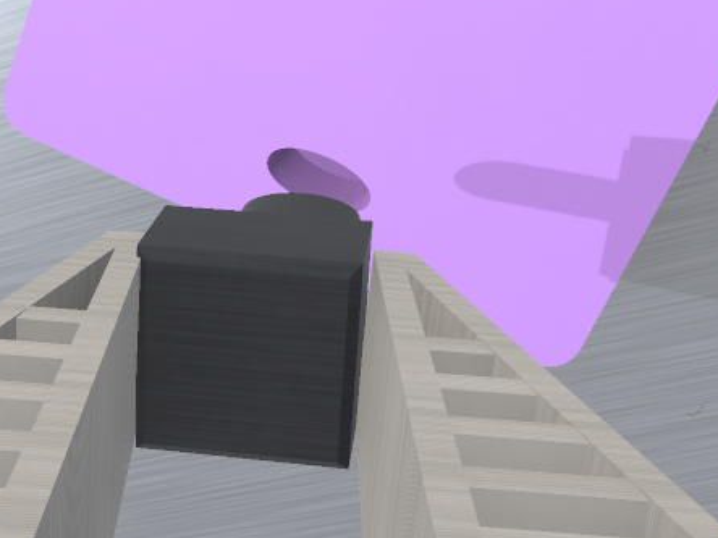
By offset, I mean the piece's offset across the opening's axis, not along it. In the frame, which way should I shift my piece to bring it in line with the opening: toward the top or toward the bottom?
bottom
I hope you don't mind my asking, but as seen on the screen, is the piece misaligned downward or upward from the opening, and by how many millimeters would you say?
Upward, 4.0 mm
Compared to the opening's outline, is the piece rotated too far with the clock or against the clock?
against
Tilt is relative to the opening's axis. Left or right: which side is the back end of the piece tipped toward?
Right
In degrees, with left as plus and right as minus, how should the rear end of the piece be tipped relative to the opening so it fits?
+4.0°
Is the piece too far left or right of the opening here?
right
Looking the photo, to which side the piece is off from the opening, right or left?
Right
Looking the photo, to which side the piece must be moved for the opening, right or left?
Left
